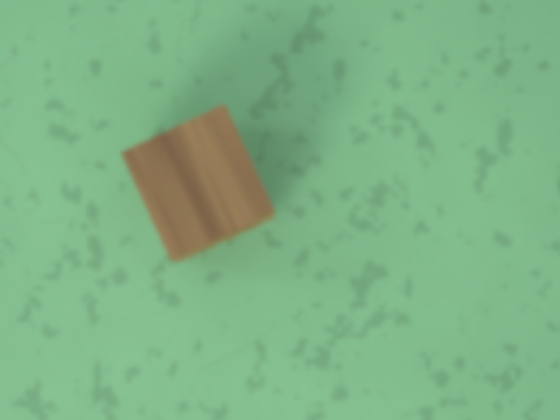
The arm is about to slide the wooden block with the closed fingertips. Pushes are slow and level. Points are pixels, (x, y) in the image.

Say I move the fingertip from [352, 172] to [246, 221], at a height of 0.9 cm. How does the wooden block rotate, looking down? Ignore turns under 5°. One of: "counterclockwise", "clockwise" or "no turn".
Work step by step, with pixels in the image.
In the image, it goes mostly left.
The center of mass is at [201, 187].
The push's line passes below the center of mass.
Pushing left, below the center of mass, turns it clockwise.
Answer: clockwise
